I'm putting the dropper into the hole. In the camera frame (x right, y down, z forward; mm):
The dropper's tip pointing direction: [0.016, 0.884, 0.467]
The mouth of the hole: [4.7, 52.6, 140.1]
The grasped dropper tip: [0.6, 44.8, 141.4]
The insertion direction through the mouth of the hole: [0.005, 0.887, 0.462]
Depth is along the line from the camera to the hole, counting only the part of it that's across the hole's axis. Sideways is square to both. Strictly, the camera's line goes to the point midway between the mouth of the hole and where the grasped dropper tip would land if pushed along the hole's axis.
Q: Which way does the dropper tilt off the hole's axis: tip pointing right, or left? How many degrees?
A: 1 deg right
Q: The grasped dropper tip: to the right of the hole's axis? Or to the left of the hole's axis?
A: left
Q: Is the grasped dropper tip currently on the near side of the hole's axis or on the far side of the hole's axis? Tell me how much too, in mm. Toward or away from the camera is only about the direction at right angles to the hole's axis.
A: 4.7 mm to the far side
